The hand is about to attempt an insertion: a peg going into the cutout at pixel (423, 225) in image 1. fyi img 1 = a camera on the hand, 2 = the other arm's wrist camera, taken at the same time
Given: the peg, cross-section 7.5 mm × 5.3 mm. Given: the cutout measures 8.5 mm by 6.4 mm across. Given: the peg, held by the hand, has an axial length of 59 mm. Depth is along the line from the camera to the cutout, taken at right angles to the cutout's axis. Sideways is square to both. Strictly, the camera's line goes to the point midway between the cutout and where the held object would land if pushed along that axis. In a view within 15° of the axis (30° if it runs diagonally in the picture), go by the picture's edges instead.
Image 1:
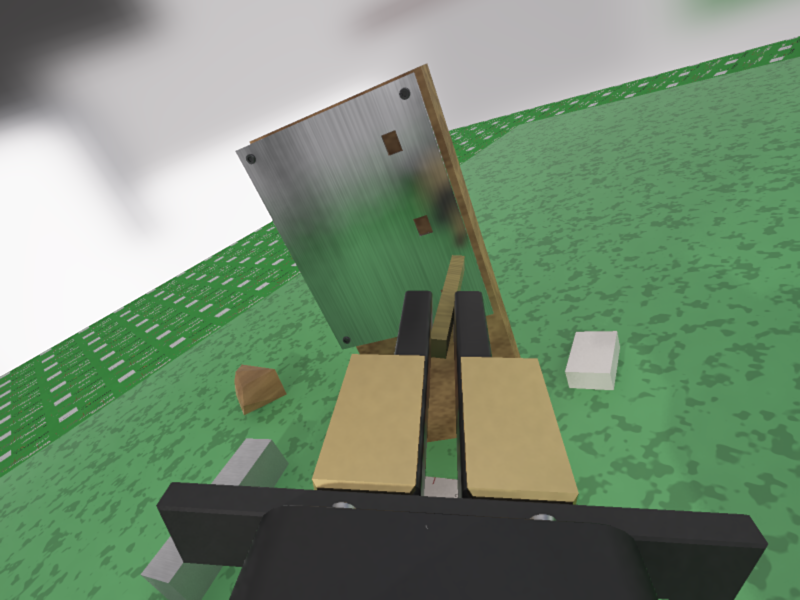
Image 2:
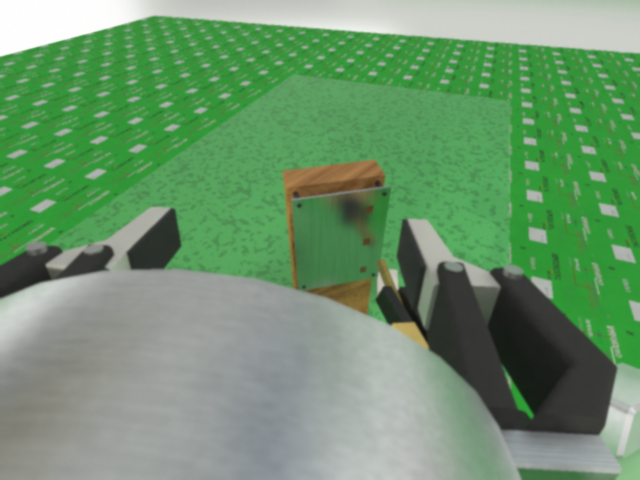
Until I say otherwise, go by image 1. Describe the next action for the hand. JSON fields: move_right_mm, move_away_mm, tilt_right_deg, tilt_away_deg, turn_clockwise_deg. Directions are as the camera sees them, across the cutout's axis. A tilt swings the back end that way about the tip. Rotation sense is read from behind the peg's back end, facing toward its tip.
{"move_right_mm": -18.0, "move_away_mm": -9.0, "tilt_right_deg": 4, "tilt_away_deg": -2, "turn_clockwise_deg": -19}
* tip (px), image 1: (458, 263)
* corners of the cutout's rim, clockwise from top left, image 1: (413, 219), (426, 214), (433, 232), (419, 236)
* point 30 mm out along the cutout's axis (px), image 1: (414, 253)
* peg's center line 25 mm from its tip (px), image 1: (451, 293)
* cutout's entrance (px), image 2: (366, 241)
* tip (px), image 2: (380, 261)
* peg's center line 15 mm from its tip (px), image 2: (385, 273)
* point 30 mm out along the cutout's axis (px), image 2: (376, 264)
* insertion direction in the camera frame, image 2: [-0.22, -0.65, 0.73]
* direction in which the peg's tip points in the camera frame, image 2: [-0.15, -0.66, 0.74]
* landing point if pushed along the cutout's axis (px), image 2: (376, 252)
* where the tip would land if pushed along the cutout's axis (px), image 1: (459, 251)
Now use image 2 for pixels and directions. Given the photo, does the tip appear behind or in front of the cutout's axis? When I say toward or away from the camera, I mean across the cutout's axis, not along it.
behind
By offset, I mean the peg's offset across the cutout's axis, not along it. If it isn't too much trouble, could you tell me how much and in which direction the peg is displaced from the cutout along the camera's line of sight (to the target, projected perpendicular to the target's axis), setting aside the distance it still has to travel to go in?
19.7 mm away from the camera
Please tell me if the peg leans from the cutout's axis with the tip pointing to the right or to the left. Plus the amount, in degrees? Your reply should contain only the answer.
4° right
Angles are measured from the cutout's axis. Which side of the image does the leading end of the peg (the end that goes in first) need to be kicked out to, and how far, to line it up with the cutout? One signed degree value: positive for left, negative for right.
4°
